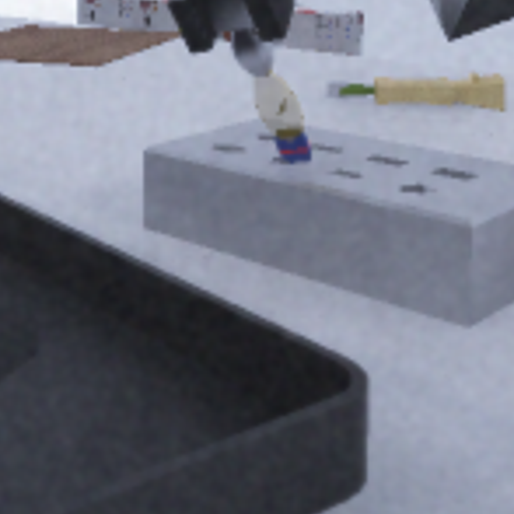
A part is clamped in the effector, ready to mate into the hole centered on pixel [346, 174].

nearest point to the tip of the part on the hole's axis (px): (347, 165)
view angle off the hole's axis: 75°

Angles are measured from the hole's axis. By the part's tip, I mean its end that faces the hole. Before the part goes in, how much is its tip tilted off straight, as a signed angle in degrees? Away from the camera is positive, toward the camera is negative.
+27°

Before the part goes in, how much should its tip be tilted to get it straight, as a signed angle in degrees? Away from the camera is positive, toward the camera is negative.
-27°
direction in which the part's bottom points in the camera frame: [0.41, 0.78, 0.48]

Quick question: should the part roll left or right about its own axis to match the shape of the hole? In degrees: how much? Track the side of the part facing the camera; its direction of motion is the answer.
Unclear from this view: somewhere between 40° left and 12° right. I'd look again from closer, or from another side.
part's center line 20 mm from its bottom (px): (274, 98)

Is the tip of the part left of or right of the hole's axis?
left

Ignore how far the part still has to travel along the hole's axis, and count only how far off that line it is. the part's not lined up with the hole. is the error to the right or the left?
to the left
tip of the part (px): (301, 159)

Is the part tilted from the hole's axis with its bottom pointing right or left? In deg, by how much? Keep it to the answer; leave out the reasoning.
right, 18°

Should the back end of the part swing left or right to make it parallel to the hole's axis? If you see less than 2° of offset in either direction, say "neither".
right
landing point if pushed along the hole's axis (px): (301, 168)

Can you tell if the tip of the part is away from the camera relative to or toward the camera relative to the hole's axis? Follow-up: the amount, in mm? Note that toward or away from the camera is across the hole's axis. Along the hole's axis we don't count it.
Unclear from this view: probably between 2 mm toward and 12 mm away. I'd look again from closer, or from another side.
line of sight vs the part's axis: 51°
